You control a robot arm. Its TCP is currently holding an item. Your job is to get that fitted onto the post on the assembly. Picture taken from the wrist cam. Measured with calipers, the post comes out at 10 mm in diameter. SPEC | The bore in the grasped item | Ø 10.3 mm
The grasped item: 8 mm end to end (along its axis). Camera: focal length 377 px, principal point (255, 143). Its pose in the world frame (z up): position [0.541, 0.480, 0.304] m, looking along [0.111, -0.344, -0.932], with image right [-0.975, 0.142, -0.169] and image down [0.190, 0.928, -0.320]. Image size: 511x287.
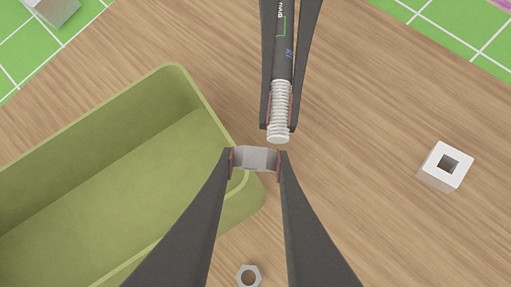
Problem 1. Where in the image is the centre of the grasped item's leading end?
(256, 148)
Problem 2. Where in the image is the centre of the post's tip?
(277, 140)
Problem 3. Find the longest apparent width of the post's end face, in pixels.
23
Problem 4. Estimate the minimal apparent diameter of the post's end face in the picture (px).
7
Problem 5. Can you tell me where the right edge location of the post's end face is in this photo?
(289, 140)
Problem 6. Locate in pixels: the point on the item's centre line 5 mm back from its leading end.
(254, 160)
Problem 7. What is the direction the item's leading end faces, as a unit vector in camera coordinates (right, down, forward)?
[0.11, -0.98, 0.15]
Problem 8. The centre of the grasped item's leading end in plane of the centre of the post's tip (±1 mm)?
No
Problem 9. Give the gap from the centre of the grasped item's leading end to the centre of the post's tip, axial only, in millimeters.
5.2
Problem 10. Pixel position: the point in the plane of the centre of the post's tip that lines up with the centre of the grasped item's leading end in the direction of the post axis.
(256, 137)
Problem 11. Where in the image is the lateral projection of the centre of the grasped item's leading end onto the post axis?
(277, 152)
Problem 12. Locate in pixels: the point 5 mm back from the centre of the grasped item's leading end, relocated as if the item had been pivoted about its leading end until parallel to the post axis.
(255, 160)
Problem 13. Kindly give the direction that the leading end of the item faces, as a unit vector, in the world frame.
[-0.28, -0.95, 0.16]
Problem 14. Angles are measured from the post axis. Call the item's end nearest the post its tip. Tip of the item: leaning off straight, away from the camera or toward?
Toward
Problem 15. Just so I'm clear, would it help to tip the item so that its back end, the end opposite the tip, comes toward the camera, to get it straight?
Yes
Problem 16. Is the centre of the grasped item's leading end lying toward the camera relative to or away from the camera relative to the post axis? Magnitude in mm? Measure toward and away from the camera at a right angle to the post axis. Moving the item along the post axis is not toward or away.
2.8 mm toward
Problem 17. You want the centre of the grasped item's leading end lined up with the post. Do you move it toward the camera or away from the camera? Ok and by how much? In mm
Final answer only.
2.8 mm away
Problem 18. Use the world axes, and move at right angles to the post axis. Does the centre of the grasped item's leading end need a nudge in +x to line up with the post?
No
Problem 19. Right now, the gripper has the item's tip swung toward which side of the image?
Right
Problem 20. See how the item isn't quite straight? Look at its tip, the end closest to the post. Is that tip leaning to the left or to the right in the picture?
Right
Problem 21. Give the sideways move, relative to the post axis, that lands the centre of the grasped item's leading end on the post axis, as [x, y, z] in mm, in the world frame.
[-8.2, 1.7, -4.1]
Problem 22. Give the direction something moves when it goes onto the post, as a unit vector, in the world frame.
[-0.20, -0.98, 0.00]
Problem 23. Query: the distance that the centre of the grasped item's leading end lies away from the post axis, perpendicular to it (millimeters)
9.3
